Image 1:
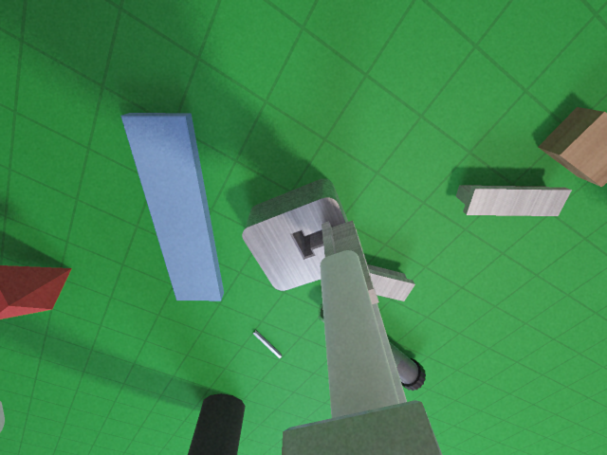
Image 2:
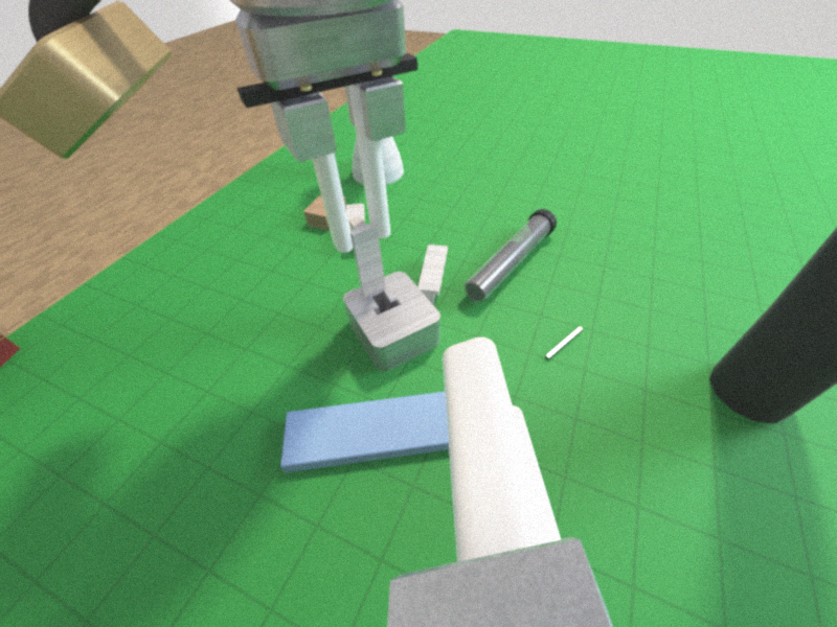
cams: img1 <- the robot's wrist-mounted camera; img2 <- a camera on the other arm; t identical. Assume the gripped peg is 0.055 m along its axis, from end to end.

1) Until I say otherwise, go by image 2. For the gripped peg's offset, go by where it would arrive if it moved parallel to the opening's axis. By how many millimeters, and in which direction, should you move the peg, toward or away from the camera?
16 mm toward the camera
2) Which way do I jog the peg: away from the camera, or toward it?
toward
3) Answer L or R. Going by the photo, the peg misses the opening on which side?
L
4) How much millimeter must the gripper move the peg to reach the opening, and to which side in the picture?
7 mm to the right
